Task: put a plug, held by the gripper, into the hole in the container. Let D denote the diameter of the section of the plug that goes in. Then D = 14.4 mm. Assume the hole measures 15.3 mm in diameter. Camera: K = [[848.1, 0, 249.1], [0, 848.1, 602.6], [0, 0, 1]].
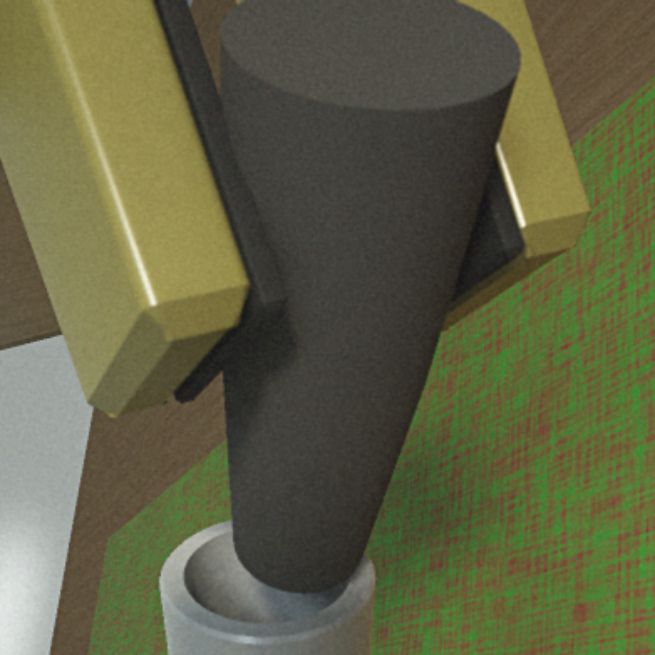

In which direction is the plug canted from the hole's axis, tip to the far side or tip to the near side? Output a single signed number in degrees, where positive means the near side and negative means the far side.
-16
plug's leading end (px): (298, 540)
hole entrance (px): (266, 570)
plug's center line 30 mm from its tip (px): (344, 219)
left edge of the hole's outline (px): (183, 572)
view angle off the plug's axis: 40 deg
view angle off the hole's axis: 54 deg
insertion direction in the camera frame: [0.04, 0.79, 0.61]
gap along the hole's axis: 3.1 mm
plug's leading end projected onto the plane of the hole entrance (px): (298, 569)
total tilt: 17 deg
